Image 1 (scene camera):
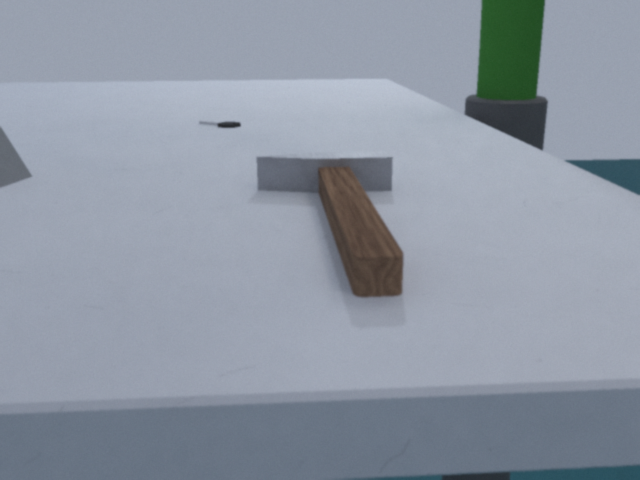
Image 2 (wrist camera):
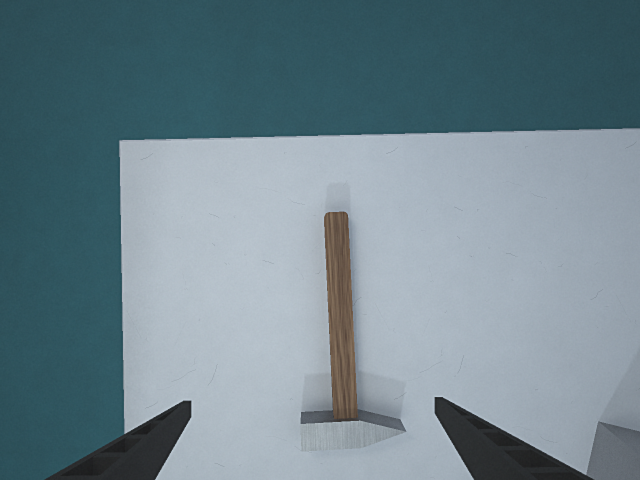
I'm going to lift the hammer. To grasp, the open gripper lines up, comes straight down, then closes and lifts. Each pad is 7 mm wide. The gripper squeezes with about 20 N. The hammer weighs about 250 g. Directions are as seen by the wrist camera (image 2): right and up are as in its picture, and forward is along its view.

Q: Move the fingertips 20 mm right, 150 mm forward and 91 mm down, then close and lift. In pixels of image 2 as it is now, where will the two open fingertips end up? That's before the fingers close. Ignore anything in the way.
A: [279, 436] and [402, 434]

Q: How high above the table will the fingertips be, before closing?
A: 4 mm

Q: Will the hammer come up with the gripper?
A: No

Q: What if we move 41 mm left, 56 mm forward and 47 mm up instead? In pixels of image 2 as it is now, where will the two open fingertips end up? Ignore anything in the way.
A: [154, 279] and [332, 278]

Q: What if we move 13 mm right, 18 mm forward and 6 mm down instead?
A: [233, 404] and [451, 401]
